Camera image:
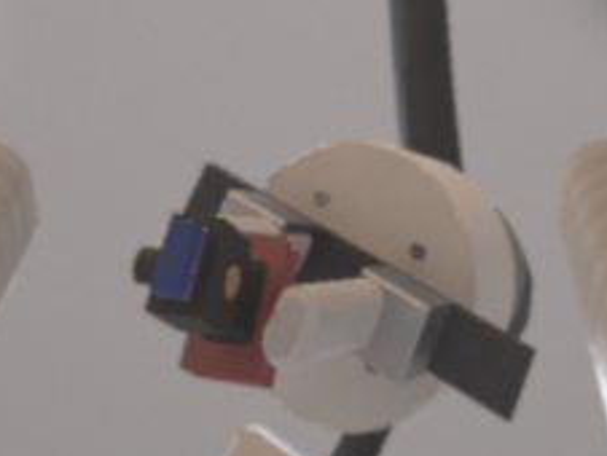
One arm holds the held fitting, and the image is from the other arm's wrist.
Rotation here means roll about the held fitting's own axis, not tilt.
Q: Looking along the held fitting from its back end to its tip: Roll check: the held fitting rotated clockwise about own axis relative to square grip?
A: Yes
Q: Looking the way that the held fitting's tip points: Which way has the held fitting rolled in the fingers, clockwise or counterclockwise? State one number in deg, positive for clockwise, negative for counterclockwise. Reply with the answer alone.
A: +21
